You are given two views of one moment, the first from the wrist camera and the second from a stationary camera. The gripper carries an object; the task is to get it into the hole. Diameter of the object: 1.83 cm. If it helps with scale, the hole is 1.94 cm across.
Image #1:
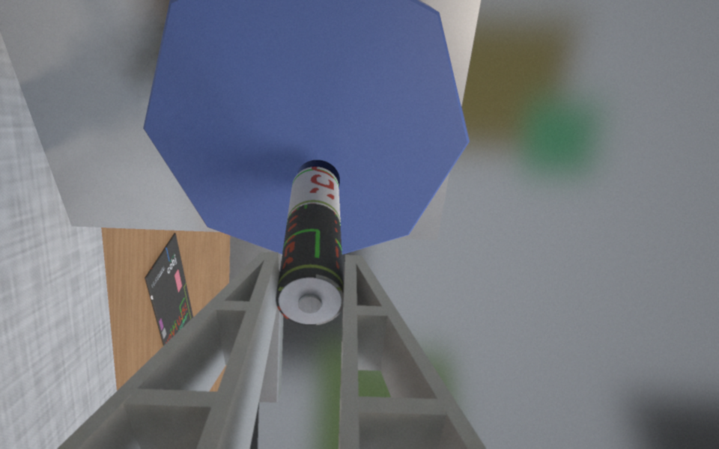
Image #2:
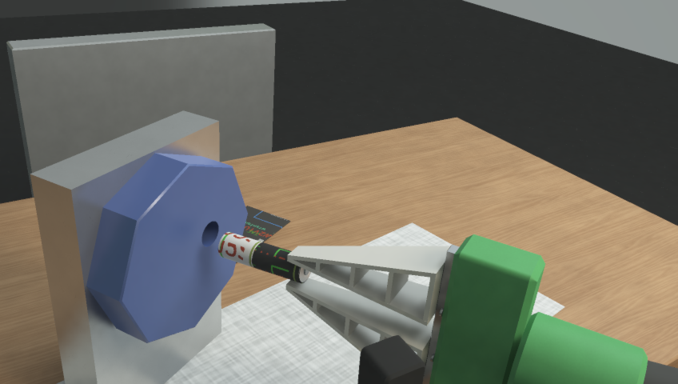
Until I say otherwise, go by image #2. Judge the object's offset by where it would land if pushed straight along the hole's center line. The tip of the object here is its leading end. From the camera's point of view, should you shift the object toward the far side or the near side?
The far side
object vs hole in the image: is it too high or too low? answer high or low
low
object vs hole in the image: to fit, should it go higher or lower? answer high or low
high
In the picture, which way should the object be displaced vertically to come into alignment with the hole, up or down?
Up
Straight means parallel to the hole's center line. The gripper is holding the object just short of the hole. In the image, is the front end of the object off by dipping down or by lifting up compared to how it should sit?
down
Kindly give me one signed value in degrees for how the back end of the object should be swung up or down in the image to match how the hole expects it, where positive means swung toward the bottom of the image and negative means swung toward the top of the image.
+2.6°
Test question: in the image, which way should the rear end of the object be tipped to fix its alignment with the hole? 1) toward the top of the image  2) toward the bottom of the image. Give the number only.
2
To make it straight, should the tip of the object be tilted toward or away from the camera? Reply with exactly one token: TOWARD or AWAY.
TOWARD
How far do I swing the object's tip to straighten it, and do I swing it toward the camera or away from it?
1.9°, toward the camera
